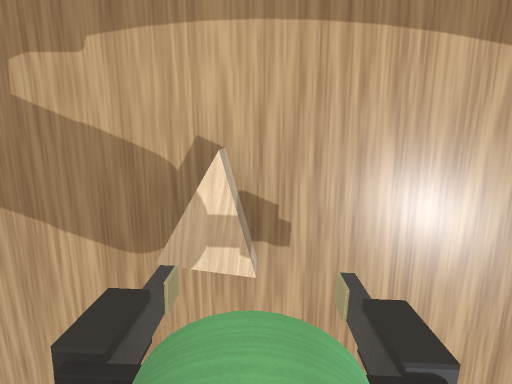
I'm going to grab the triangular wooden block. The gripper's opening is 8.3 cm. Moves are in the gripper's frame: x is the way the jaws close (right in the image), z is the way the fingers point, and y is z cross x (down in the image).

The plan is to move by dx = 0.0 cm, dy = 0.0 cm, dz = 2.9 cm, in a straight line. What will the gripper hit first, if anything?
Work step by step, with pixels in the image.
Path of the gripper's tip: (256, 283) to (257, 260)
Height above the table: 4.8 cm to 1.9 cm
After 2.0 cm, a finger hits the triangular wooden block at (186, 251).
Answer: The triangular wooden block
